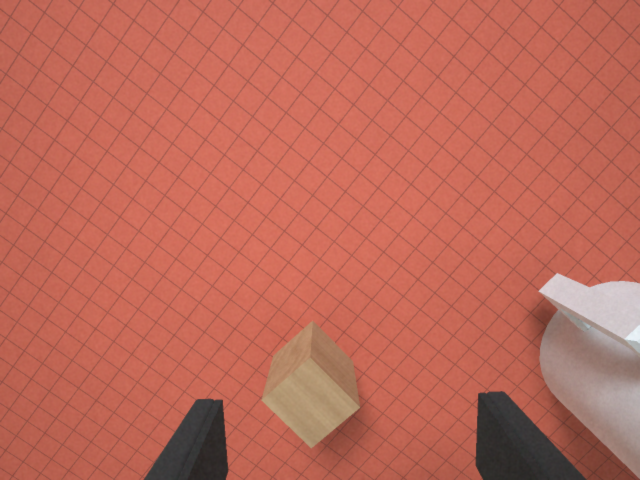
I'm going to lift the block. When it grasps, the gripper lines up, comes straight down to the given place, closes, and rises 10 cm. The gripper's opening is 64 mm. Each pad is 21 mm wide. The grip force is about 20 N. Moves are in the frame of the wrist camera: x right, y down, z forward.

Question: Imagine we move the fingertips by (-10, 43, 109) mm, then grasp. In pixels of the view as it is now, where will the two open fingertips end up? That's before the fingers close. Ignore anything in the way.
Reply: (254, 415) and (376, 412)

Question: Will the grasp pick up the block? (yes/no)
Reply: no

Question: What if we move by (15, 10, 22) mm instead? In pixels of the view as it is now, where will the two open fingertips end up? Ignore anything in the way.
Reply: (290, 431) and (496, 425)

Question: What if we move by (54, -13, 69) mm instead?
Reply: (389, 327) and (540, 323)
